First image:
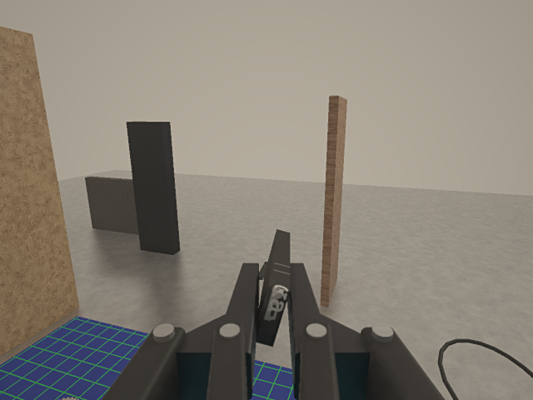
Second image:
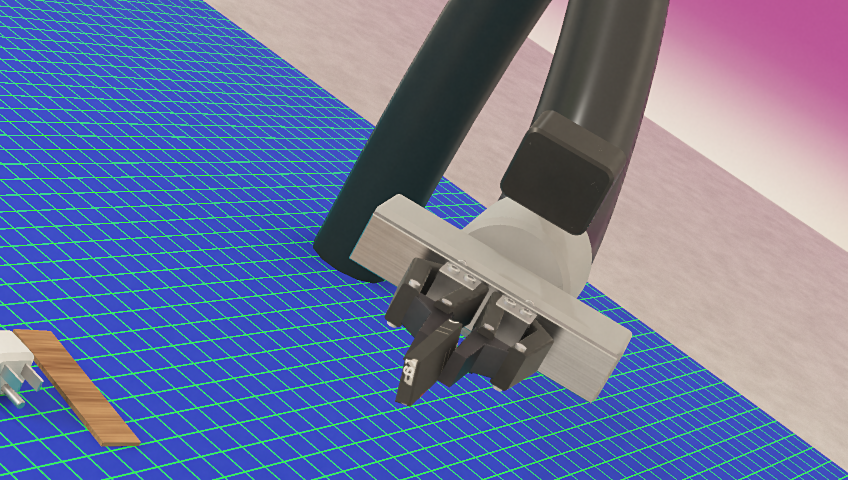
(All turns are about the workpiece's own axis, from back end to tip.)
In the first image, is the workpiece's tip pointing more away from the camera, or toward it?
Away
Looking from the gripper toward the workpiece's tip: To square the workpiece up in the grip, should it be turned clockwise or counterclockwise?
Counterclockwise
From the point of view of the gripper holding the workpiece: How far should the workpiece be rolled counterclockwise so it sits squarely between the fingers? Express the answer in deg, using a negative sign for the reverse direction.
+14.8
